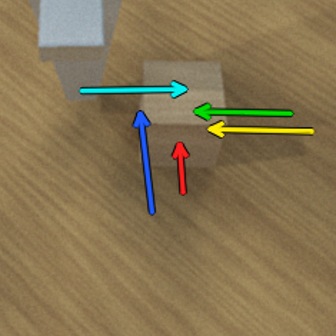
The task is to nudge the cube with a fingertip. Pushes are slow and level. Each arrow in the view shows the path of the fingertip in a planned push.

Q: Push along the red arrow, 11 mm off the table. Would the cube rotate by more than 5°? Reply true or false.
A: false
